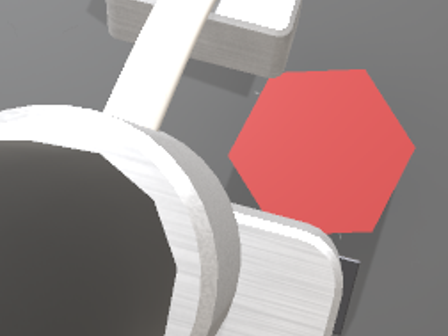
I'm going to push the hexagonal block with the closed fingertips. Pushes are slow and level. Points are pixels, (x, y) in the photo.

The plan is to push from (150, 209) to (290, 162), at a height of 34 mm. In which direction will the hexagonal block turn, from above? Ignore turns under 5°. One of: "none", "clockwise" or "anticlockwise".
none

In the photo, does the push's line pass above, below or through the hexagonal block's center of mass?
Through it

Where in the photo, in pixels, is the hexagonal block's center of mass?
(321, 152)

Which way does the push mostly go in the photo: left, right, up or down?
right
